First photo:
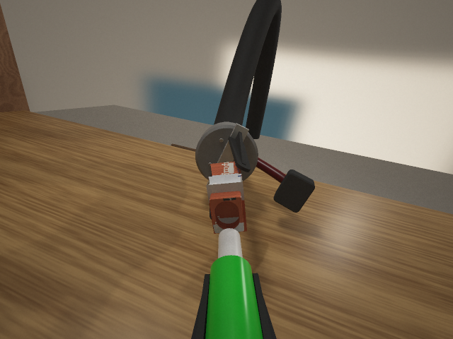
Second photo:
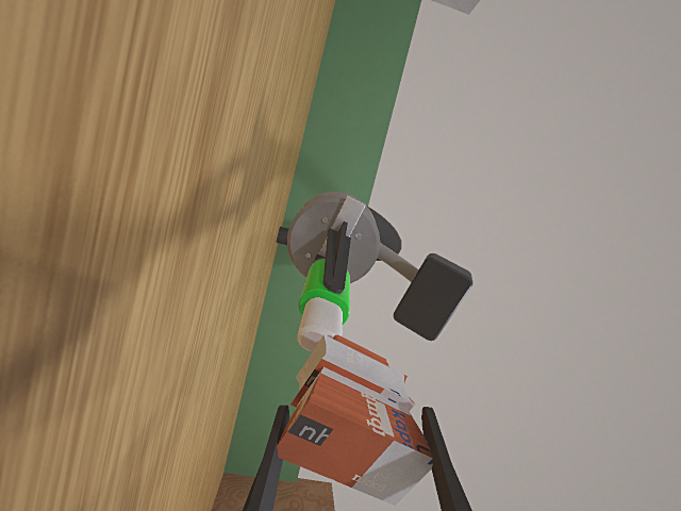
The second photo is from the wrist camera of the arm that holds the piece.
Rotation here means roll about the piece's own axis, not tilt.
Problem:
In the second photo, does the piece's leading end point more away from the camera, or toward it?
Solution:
away
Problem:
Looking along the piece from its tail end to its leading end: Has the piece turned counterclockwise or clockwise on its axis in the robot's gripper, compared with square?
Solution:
clockwise
